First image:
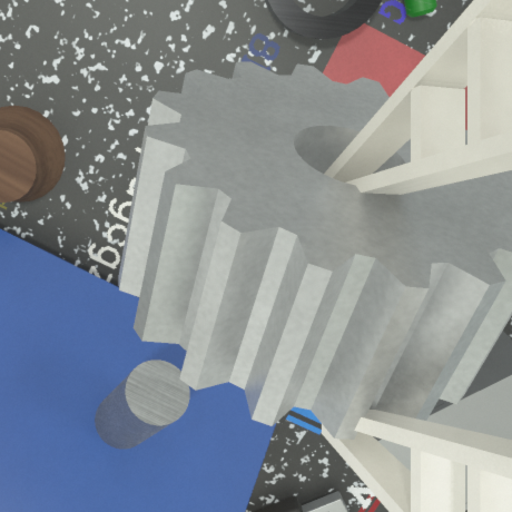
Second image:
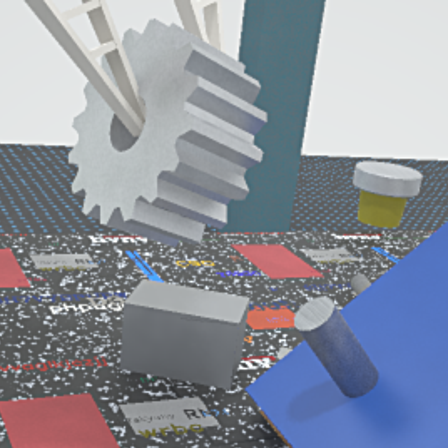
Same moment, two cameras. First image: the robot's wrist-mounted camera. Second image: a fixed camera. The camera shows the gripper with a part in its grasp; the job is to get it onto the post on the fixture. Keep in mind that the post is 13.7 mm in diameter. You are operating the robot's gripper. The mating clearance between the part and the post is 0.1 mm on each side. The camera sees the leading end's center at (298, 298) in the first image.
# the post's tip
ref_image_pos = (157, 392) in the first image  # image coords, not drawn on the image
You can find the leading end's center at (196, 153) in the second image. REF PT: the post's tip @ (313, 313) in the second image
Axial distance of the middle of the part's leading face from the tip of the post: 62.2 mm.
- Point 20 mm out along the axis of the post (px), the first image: (185, 369)
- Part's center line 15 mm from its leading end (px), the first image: (331, 207)
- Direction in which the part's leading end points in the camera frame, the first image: [-0.19, 0.75, 0.63]
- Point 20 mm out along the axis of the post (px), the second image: (282, 267)
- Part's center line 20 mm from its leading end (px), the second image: (136, 126)
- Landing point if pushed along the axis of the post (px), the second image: (305, 312)
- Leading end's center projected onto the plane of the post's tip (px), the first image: (174, 392)
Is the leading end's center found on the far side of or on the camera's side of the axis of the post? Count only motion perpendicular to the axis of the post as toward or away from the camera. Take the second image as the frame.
Far side
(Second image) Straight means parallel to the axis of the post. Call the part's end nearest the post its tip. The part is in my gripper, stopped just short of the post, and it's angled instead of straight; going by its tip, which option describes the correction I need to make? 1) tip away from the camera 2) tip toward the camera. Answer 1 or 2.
2
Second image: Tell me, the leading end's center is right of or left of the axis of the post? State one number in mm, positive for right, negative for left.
-2.0
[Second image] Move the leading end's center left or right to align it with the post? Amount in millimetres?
Right, 2.0 mm
